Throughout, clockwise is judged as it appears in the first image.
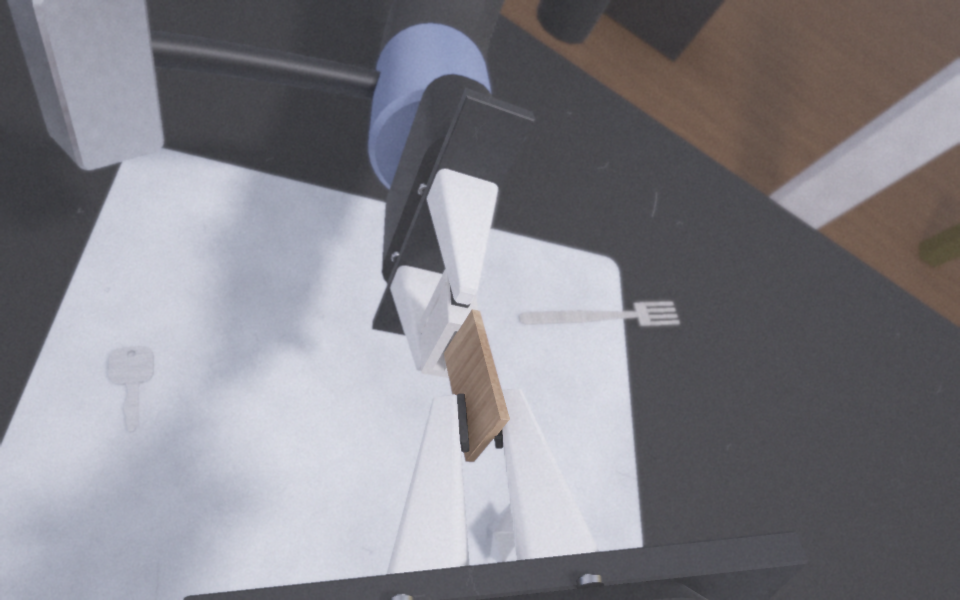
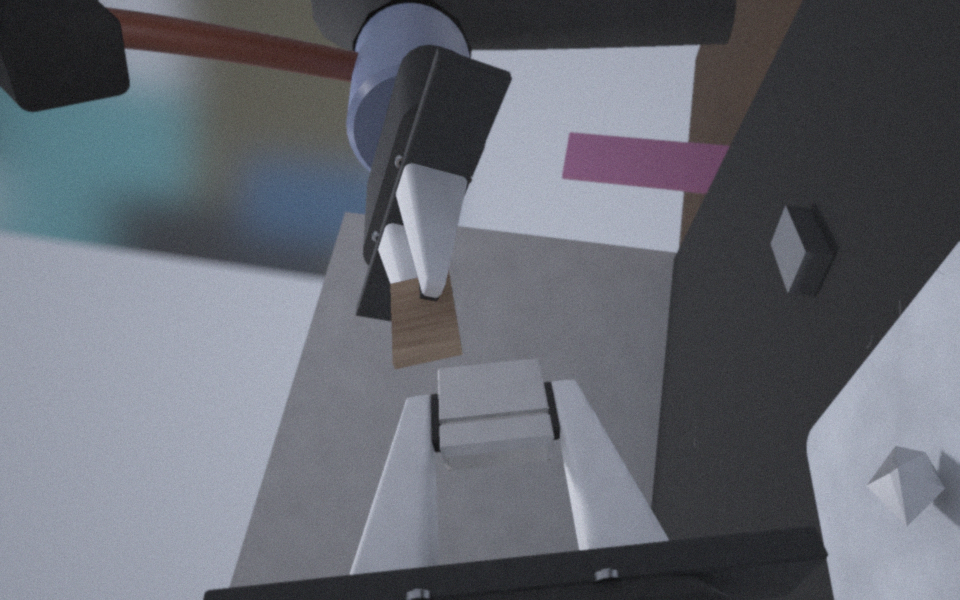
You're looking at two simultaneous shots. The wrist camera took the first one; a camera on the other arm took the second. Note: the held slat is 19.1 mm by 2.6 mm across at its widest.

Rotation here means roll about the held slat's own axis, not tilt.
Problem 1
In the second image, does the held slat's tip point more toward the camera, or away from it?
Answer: Toward

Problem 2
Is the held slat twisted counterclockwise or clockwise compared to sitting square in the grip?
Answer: Clockwise
